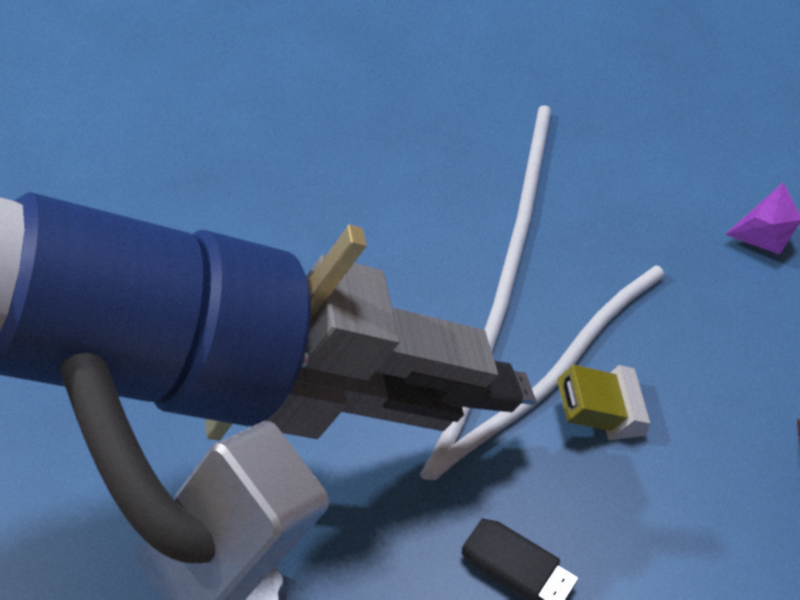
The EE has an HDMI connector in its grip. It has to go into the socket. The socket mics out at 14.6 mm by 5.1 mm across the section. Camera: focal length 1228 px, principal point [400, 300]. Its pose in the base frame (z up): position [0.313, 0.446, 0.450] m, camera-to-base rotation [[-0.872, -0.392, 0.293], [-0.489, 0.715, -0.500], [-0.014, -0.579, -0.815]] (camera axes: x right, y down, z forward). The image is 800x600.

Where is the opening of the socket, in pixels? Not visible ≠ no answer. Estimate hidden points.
[569, 393]
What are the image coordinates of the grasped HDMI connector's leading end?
[528, 390]
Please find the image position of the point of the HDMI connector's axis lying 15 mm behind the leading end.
[498, 386]
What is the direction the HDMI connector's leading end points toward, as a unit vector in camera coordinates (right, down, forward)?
[0.83, 0.14, 0.53]
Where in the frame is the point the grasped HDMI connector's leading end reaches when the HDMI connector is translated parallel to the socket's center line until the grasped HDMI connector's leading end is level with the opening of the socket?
[574, 399]
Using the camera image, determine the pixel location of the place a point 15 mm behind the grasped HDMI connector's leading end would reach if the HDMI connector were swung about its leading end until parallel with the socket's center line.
[497, 383]
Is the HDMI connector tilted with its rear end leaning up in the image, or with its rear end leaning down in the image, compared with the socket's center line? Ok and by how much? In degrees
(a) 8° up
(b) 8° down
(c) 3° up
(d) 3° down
d
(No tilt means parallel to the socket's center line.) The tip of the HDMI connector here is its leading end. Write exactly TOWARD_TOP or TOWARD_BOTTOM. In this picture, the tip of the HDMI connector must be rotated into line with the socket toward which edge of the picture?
TOWARD_BOTTOM
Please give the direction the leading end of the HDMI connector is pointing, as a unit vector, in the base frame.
[-0.62, -0.58, -0.53]
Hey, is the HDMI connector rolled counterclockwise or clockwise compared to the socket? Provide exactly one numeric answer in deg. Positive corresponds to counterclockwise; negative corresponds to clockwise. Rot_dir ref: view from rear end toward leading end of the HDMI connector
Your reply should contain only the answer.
5
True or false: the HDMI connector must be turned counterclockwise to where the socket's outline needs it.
False
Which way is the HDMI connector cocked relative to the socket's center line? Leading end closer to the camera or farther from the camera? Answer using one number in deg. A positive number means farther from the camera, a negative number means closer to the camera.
4
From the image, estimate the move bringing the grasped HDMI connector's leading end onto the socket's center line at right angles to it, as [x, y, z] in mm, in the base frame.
[3.2, -2.7, -1.5]
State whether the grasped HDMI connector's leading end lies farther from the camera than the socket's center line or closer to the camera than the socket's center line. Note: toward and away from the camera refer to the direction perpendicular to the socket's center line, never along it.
Closer
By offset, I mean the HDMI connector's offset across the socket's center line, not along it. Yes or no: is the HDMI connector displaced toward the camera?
Yes
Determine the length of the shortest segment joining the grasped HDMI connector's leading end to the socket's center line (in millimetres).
4 mm
